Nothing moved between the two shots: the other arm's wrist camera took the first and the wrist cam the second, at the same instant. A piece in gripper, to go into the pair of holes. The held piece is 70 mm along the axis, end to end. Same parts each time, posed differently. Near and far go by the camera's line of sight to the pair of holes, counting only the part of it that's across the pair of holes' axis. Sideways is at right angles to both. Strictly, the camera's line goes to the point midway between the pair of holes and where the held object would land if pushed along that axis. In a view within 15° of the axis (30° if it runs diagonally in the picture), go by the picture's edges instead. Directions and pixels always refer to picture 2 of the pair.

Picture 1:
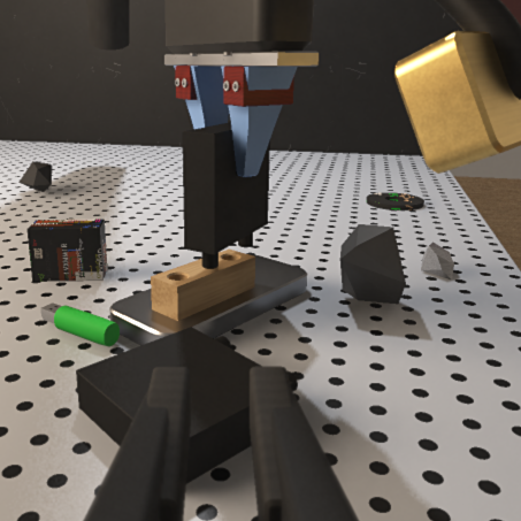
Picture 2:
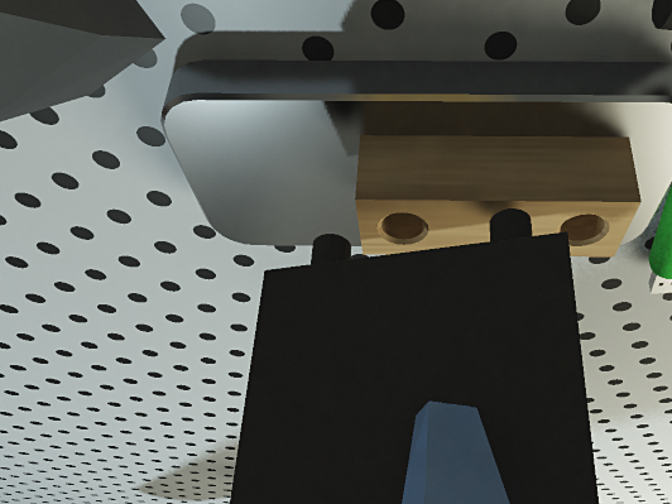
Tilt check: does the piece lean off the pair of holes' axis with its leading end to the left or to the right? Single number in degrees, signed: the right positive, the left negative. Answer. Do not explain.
0
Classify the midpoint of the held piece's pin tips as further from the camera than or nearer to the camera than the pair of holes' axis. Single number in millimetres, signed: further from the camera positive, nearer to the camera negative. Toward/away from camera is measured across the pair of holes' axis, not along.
-3
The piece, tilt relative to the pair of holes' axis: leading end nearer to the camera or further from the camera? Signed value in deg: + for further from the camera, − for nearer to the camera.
0
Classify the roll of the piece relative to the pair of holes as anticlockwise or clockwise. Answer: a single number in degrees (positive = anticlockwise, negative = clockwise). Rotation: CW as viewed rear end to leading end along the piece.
+13
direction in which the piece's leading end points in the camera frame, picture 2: [0.02, -0.90, 0.44]

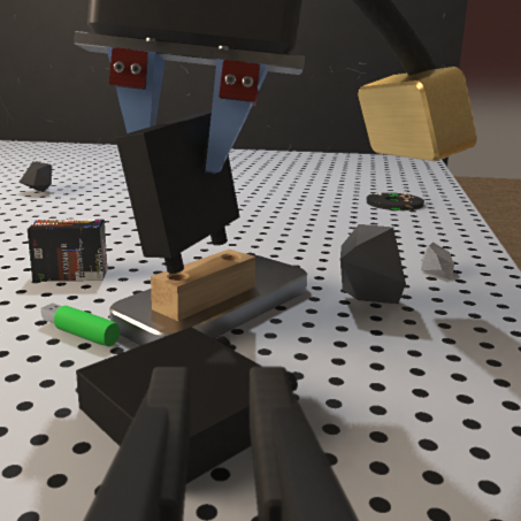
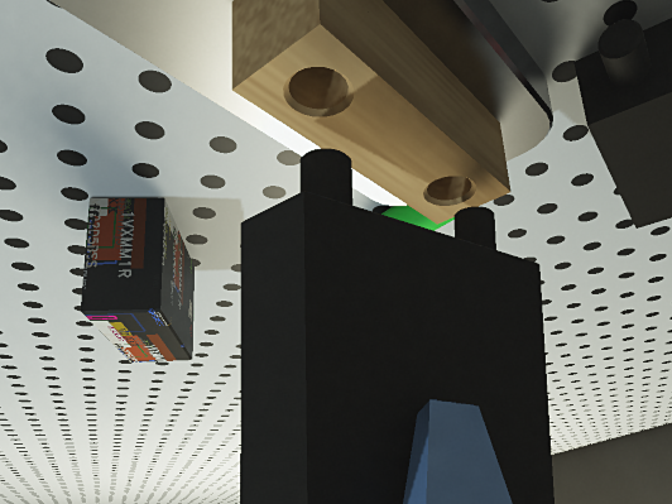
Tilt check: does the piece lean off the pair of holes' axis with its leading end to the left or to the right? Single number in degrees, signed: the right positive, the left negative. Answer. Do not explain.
+4
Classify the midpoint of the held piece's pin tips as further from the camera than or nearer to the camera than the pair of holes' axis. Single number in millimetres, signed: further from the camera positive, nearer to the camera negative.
+4
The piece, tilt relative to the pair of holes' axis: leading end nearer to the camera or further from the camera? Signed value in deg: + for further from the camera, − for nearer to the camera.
-10
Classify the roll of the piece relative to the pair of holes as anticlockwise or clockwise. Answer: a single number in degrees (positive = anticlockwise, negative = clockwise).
+9
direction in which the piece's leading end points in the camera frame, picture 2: [-0.03, -0.99, 0.13]

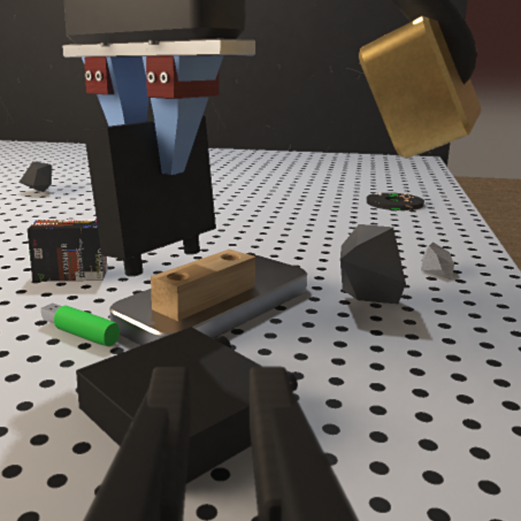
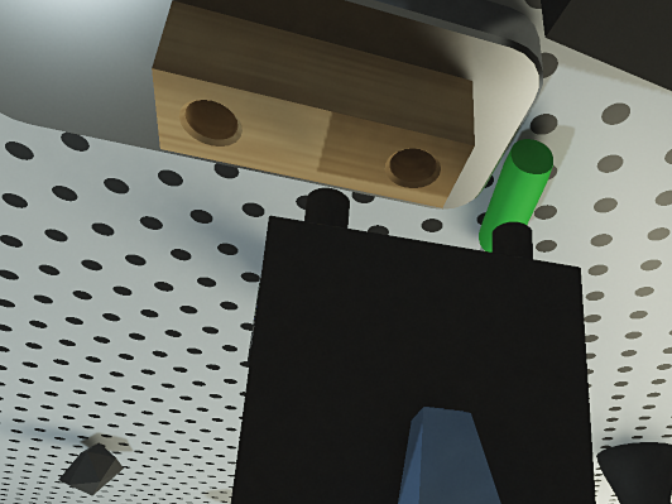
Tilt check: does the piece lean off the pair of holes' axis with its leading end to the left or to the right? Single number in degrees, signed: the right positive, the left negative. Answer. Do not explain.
0
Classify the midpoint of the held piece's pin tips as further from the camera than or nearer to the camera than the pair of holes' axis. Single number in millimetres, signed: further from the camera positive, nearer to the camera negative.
+10
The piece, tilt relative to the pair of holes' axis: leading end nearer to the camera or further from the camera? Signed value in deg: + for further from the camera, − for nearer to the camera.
-7
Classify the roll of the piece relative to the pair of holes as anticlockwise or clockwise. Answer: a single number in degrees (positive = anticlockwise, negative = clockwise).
+1
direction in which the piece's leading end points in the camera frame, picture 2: [0.04, -0.94, 0.34]

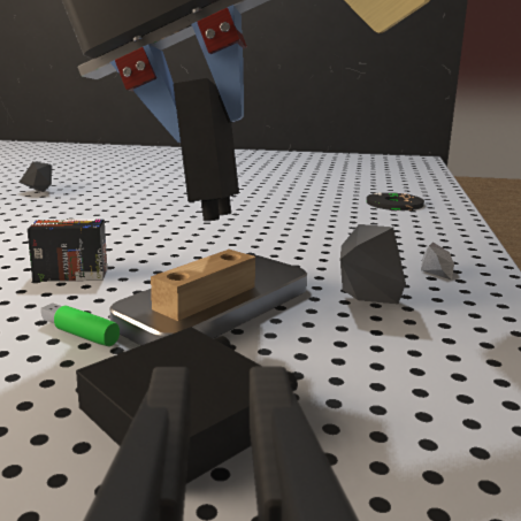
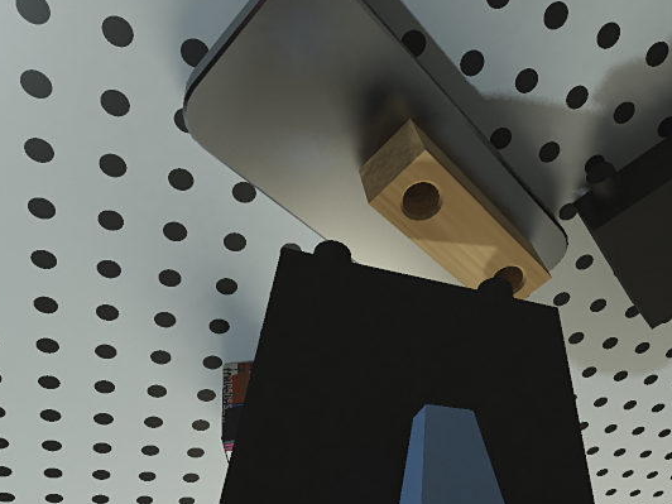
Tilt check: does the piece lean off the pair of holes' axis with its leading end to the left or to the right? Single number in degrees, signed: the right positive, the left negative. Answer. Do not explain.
+14
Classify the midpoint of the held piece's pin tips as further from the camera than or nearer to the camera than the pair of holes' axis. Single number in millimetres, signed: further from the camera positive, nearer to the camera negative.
-15
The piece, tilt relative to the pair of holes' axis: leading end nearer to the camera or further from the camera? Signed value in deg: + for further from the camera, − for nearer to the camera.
-1
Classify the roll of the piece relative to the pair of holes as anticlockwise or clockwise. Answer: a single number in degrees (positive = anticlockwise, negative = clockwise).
+33
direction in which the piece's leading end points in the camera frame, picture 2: [0.02, -0.76, 0.65]

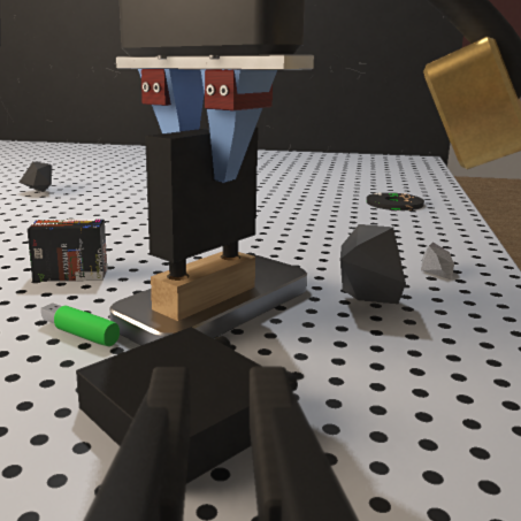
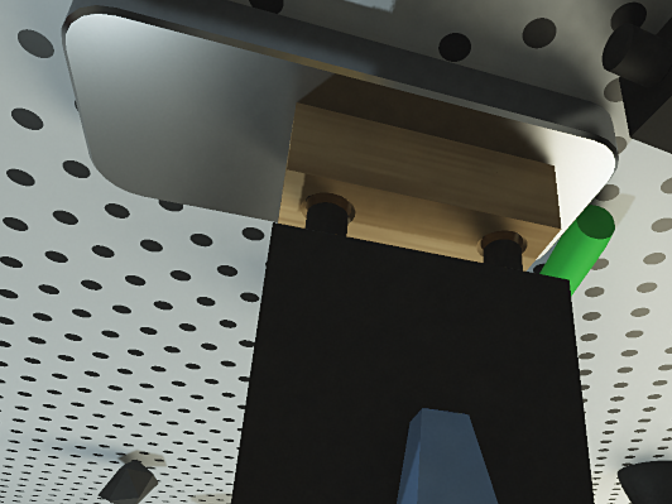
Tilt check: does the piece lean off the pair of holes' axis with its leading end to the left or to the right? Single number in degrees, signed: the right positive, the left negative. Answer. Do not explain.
0
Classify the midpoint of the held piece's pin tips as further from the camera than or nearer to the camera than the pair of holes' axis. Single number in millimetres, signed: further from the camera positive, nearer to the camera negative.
0
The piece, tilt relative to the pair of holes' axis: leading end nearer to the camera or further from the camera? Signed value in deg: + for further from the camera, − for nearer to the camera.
0
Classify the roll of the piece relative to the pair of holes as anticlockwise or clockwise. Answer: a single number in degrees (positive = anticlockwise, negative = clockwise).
0
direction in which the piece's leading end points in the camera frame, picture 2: [0.02, -0.90, 0.44]
